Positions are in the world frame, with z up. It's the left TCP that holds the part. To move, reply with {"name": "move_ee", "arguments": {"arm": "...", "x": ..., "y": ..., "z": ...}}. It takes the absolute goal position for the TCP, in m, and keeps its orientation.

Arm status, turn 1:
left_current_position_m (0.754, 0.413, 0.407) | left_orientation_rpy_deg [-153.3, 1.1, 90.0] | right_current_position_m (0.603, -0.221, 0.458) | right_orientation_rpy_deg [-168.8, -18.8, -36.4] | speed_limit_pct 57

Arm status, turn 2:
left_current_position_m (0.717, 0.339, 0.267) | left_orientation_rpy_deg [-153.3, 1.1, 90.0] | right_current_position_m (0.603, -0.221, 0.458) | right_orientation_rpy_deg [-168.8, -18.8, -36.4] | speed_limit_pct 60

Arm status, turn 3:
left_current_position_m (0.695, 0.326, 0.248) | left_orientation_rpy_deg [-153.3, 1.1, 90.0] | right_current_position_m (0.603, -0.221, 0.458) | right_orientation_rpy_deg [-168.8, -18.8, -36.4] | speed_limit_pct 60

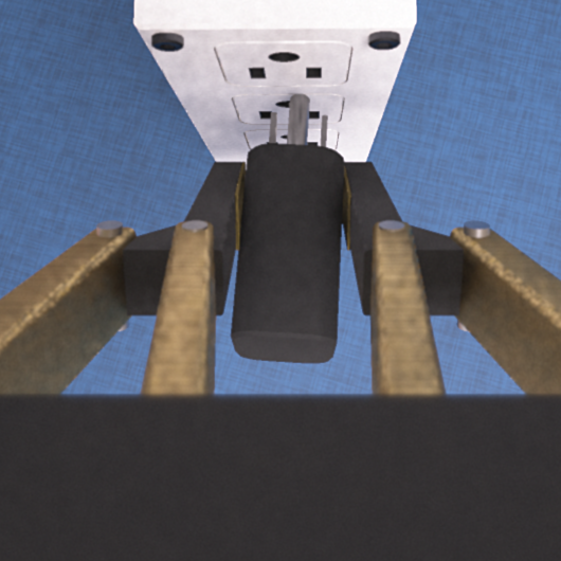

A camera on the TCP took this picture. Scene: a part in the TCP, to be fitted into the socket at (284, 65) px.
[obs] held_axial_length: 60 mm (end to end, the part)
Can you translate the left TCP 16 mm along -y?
{"name": "move_ee", "arguments": {"arm": "left", "x": 0.695, "y": 0.310, "z": 0.248}}
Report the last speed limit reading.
60%
